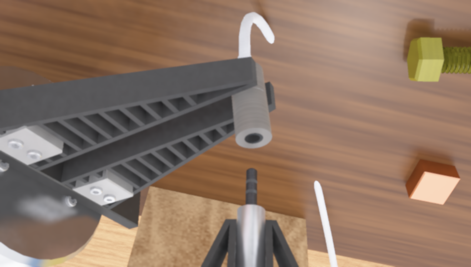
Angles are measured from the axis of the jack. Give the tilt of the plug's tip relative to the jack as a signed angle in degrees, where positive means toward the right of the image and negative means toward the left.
+6°
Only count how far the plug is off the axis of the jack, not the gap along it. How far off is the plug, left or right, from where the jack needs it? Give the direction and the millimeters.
2 mm left
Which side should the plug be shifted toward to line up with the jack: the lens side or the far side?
the lens side
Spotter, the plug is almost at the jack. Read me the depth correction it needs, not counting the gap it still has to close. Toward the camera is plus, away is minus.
+11 mm
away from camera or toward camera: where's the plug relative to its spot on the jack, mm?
away from camera, 11 mm
